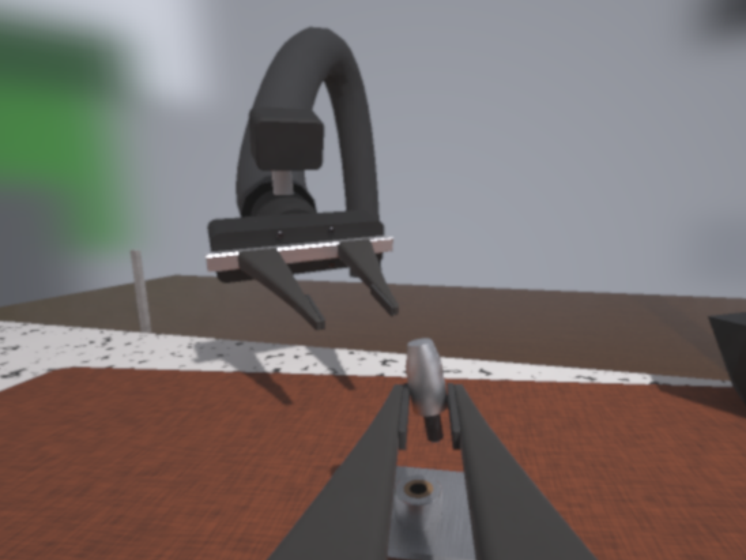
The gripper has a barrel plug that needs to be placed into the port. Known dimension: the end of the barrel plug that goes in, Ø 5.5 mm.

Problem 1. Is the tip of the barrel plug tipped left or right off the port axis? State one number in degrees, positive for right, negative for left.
9
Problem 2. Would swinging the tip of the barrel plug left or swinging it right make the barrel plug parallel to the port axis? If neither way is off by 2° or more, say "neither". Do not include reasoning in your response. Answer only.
left
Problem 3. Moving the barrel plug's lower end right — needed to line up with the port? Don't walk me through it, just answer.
no
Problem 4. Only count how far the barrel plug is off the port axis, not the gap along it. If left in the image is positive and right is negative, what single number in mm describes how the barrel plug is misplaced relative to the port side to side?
-5.7 mm
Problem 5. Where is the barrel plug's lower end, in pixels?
(435, 439)
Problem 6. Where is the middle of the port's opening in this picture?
(418, 488)
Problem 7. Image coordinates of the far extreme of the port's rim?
(418, 482)
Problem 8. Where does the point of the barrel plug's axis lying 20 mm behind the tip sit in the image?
(426, 380)
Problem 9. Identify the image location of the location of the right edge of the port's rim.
(427, 488)
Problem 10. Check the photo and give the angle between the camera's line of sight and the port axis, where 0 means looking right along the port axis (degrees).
54
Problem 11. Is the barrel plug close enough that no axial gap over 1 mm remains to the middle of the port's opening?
no
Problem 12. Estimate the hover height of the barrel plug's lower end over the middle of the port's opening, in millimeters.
17.9
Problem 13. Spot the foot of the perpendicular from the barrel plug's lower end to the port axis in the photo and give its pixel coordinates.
(418, 438)
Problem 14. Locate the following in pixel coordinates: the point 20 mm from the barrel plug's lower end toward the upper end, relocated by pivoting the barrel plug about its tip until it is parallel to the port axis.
(436, 380)
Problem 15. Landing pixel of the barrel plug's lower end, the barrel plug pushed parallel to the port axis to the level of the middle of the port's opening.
(435, 489)
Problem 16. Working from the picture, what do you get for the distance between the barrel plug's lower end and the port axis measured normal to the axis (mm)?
5.7
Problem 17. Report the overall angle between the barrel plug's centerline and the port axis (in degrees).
9
